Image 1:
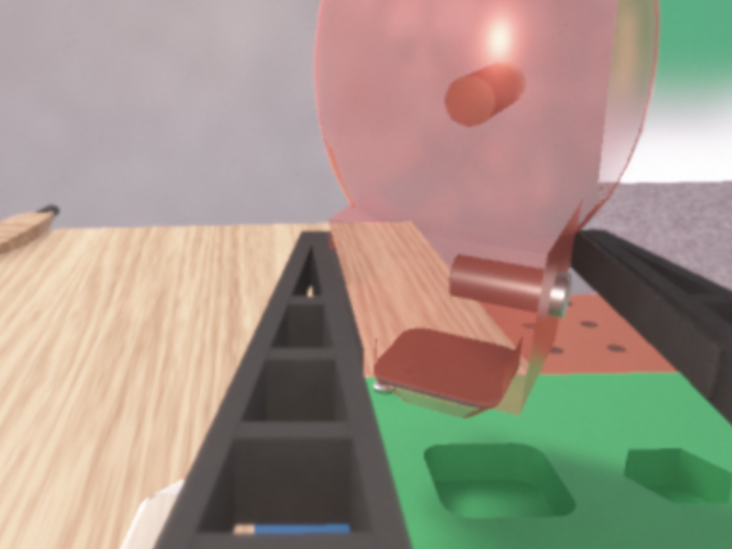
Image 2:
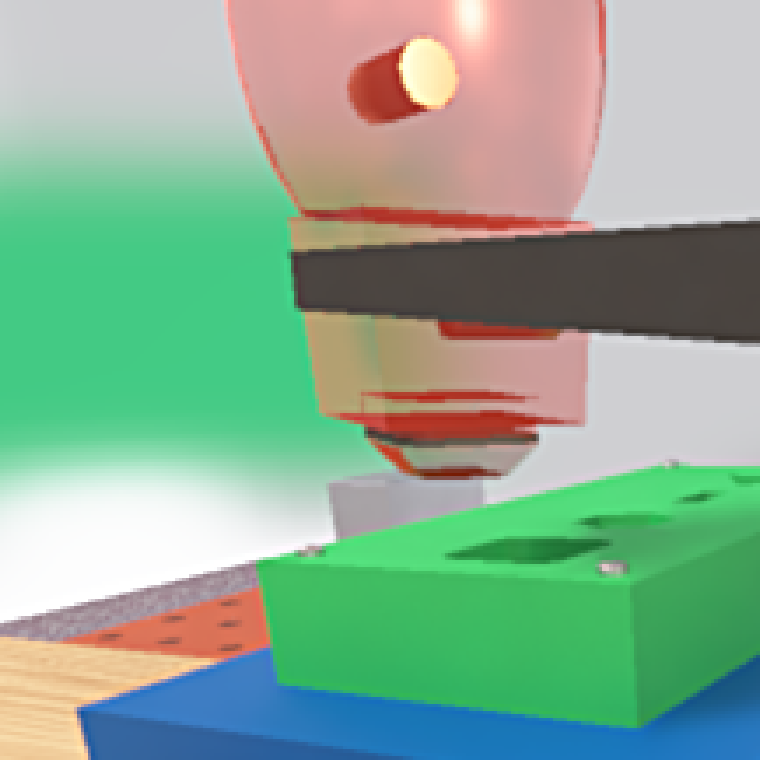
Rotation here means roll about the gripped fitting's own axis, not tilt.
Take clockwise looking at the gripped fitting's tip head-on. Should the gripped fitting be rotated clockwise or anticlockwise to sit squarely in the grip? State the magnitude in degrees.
Clockwise, 30°

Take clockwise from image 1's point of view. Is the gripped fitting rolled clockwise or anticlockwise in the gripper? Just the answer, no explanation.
Clockwise

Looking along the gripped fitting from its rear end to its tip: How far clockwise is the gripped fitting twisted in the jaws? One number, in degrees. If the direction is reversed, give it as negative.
30

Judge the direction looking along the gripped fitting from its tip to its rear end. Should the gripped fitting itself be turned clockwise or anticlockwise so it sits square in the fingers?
Clockwise
